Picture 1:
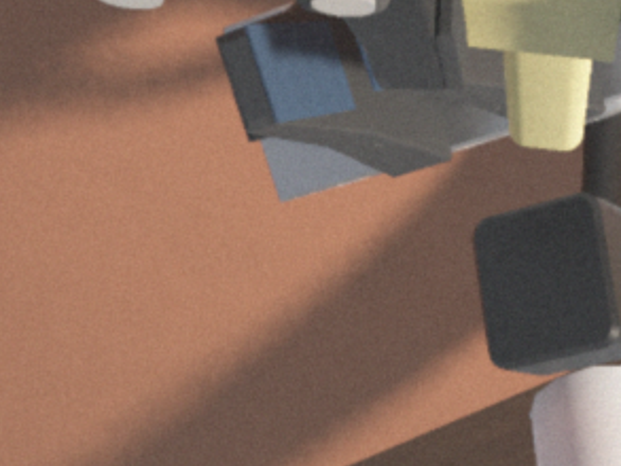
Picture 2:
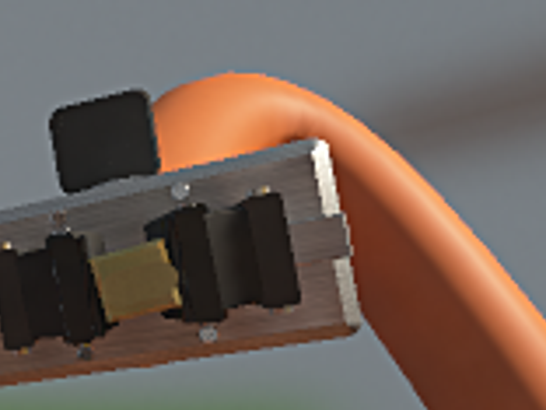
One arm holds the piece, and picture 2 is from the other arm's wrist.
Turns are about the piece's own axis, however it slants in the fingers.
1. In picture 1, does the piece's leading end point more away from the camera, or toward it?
Away
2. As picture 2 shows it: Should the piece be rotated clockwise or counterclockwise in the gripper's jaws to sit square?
Clockwise
